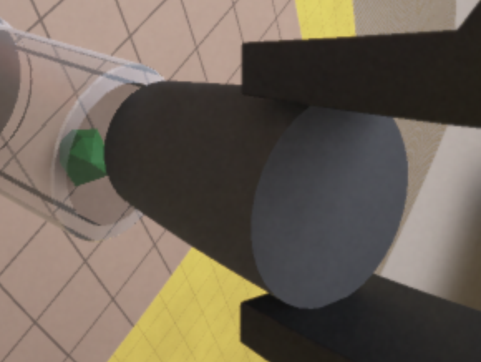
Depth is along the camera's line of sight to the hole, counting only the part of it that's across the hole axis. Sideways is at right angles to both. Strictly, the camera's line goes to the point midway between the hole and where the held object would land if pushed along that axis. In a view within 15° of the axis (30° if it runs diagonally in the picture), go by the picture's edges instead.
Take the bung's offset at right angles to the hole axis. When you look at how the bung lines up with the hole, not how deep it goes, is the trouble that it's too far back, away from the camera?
Yes

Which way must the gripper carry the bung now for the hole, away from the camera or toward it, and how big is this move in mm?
Toward the camera, 5 mm.

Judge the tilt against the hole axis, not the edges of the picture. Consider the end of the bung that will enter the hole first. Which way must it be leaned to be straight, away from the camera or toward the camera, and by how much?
Toward the camera, 24°

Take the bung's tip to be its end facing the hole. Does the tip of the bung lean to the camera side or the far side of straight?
It leans to the far side, by 24°.

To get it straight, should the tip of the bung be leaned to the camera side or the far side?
Lean it 24° to the camera side.

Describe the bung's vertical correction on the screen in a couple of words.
Move it down
